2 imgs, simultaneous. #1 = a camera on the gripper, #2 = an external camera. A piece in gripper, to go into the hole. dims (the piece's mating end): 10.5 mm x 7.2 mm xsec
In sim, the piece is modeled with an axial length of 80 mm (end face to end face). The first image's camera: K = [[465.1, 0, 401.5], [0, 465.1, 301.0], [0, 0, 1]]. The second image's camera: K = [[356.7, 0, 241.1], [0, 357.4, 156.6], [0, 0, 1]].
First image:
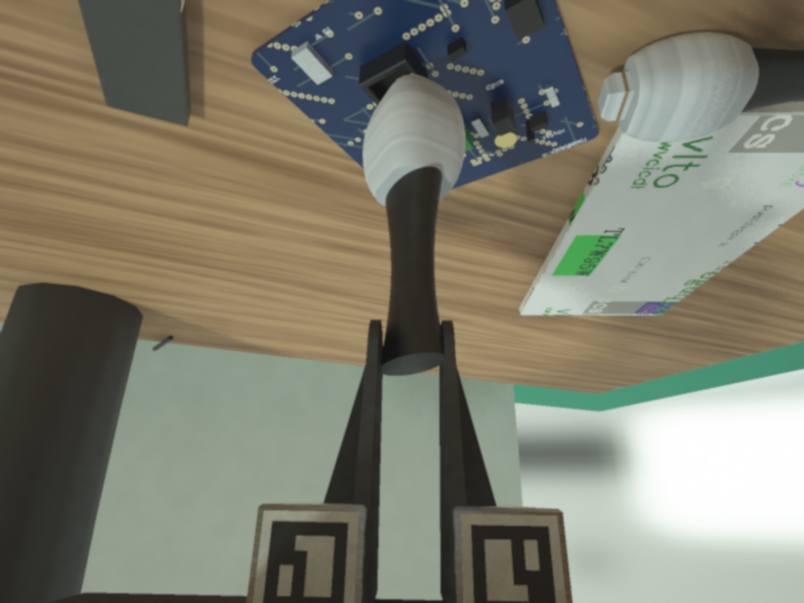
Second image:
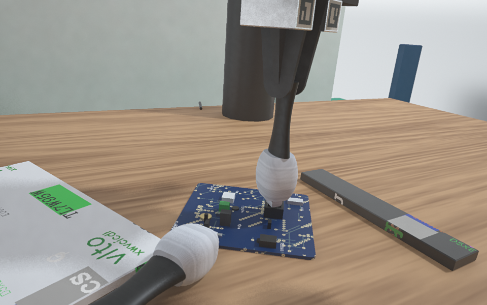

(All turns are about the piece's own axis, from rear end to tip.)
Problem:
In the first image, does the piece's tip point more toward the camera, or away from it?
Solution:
Away
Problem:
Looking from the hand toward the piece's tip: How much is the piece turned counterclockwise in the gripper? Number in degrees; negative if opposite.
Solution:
-30
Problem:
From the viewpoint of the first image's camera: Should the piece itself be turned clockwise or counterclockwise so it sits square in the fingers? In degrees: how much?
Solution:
Counterclockwise, 30°
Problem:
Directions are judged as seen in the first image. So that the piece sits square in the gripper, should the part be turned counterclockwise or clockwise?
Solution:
Counterclockwise
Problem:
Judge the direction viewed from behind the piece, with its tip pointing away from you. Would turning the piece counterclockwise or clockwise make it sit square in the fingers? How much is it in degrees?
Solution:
Counterclockwise, 30°
